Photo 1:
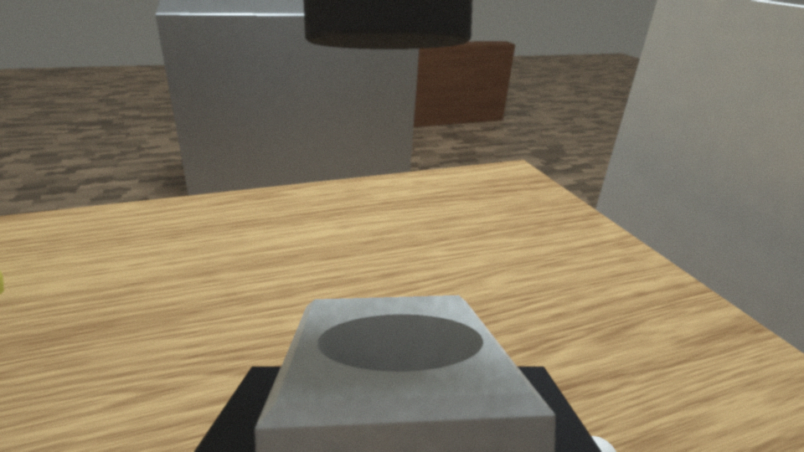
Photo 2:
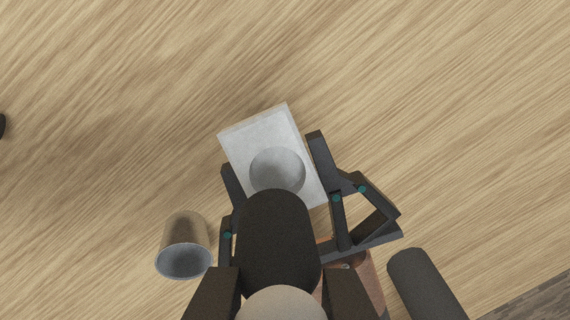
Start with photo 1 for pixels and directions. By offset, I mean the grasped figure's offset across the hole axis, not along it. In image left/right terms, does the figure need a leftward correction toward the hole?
No

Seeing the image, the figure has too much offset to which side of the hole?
The left

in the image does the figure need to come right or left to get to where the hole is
right

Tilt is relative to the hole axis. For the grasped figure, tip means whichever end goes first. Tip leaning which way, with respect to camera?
Away from the camera.

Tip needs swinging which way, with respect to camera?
Toward the camera.

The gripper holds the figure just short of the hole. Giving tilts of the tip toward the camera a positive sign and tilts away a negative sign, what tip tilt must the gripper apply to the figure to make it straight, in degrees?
+9°

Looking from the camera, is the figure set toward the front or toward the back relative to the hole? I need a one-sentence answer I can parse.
It is set toward the front.

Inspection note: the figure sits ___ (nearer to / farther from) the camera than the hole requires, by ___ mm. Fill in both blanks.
Nearer to, 3 mm
